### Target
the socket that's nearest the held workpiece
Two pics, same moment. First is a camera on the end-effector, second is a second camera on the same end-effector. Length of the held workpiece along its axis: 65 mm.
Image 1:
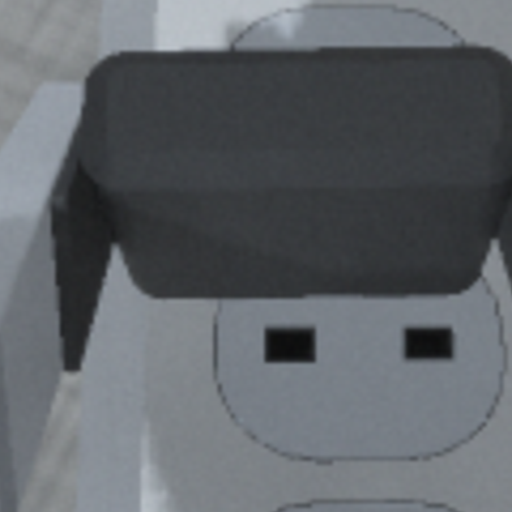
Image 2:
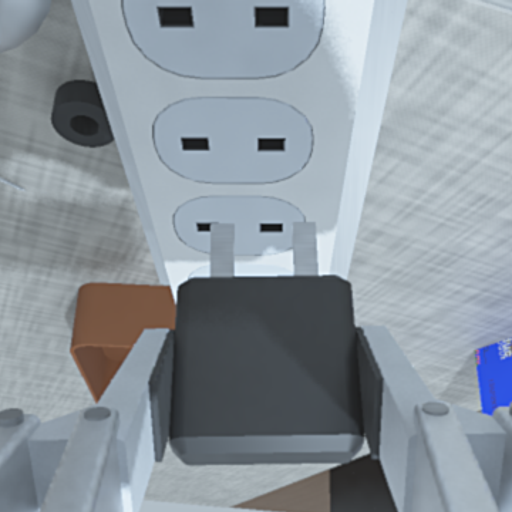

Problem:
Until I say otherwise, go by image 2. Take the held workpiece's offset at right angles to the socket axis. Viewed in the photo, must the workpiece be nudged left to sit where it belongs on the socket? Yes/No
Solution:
Yes
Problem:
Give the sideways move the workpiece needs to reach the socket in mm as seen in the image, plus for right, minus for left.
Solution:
-9.1 mm
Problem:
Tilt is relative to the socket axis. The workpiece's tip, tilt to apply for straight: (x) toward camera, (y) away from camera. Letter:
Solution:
x
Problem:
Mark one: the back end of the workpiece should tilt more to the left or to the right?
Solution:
left
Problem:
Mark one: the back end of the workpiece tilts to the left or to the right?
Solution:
right
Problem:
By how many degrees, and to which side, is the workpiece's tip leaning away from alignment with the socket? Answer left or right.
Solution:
2 degrees, left
